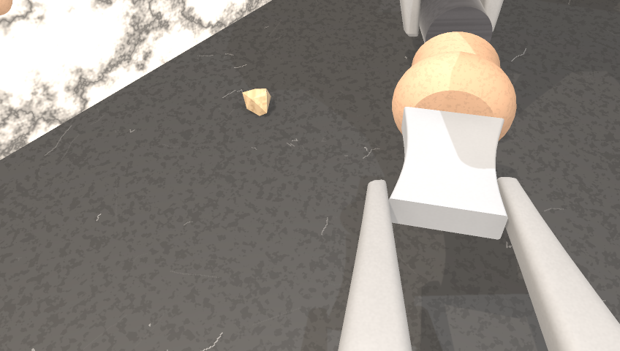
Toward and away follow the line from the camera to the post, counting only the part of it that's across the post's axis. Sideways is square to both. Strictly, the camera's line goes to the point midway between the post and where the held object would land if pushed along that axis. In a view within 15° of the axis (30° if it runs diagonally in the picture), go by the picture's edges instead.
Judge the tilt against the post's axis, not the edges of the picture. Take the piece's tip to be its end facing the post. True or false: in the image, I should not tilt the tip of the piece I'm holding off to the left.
False
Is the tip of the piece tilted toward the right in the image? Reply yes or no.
yes
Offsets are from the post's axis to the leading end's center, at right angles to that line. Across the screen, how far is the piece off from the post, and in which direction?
5.3 mm to the left
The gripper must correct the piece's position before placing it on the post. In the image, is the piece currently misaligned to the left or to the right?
To the left
